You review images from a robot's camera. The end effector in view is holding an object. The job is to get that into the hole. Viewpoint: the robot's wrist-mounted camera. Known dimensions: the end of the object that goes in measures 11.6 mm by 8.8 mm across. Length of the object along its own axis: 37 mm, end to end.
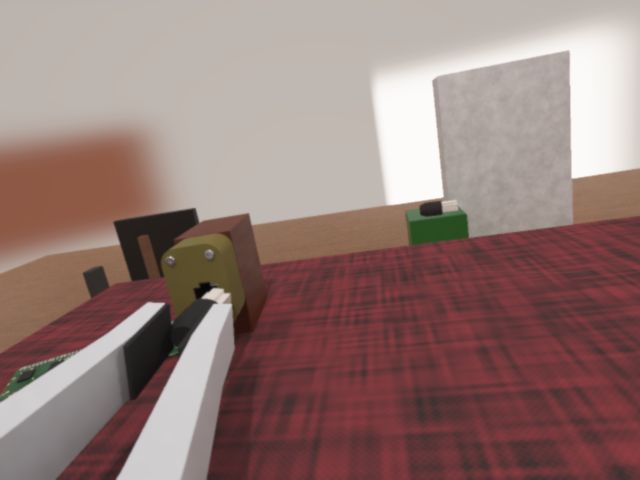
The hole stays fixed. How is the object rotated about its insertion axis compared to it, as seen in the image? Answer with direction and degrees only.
clockwise 10 degrees

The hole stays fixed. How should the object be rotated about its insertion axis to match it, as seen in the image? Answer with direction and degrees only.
counterclockwise 10 degrees

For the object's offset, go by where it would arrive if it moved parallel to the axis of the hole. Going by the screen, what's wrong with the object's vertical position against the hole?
It's low

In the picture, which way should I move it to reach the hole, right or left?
left
